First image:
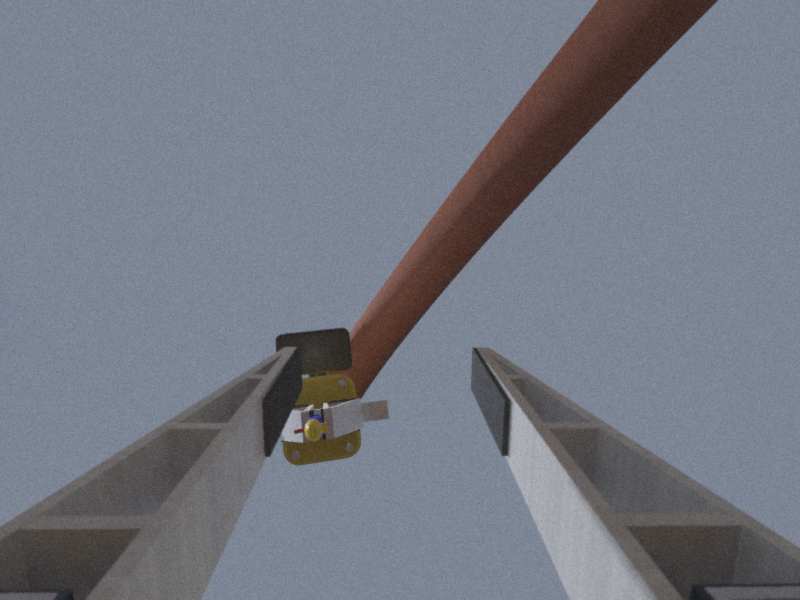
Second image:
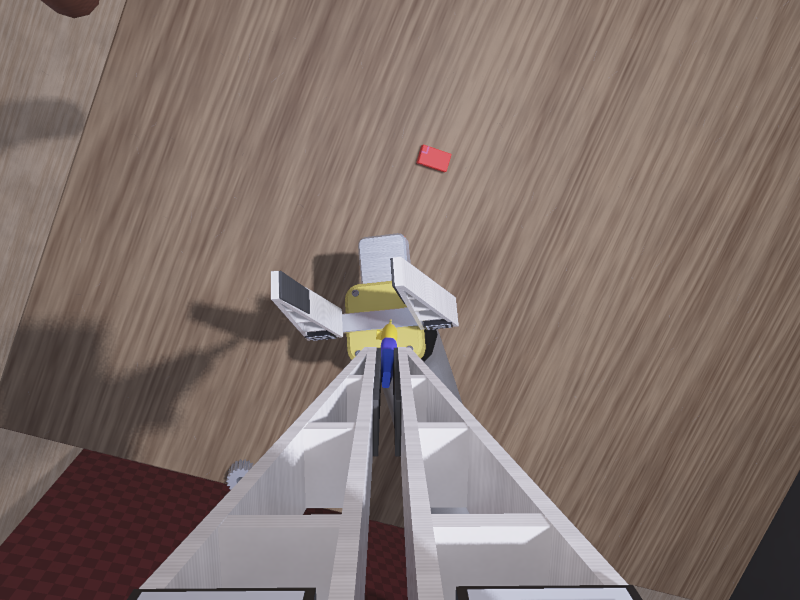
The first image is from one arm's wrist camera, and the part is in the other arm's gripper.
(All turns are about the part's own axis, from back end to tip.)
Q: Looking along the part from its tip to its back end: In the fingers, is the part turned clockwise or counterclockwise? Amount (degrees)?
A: 5.0° counterclockwise
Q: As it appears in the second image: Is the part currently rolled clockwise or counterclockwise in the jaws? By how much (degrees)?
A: 5.0° clockwise
